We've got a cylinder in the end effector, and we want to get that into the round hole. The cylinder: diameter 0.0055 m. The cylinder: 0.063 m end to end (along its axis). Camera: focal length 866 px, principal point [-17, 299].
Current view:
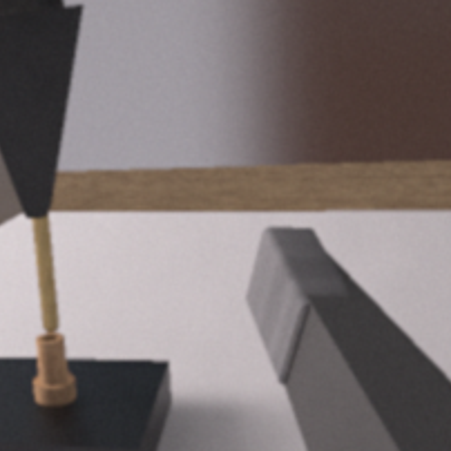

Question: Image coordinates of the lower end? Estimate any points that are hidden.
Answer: [51, 332]
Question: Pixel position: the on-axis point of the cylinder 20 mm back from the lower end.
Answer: [45, 272]
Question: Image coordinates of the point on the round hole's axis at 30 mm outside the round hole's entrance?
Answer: [40, 247]
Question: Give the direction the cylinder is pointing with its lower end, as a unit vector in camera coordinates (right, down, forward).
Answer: [0.12, 0.95, 0.31]
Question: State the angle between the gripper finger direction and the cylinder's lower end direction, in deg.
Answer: 0
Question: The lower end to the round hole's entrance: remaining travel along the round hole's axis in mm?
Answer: 1.7 mm
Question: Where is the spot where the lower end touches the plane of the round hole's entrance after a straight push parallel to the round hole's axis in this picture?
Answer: [52, 337]
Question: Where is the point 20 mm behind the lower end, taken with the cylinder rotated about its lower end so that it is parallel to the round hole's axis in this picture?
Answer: [45, 272]
